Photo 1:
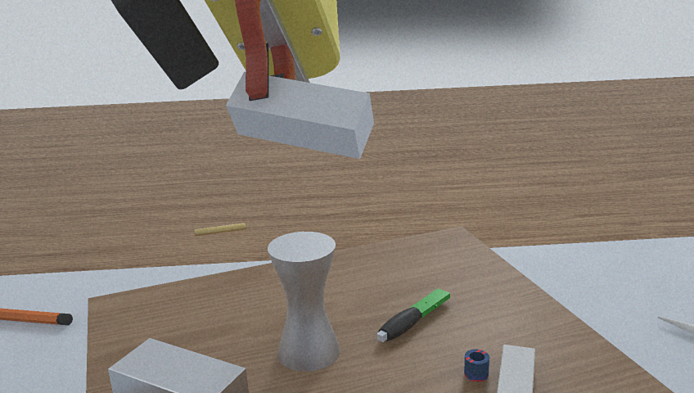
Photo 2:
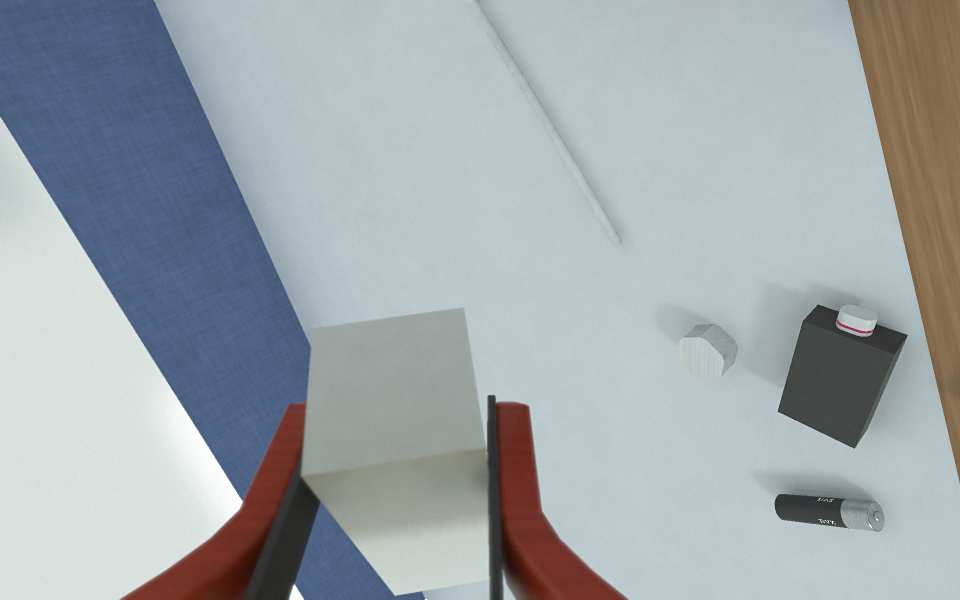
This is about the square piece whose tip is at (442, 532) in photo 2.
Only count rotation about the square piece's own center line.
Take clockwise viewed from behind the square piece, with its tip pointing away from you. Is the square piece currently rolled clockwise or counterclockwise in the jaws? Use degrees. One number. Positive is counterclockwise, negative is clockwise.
8

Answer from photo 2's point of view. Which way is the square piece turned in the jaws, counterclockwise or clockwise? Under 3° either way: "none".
Counterclockwise

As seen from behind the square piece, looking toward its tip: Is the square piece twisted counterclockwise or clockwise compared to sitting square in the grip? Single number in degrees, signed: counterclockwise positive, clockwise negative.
8
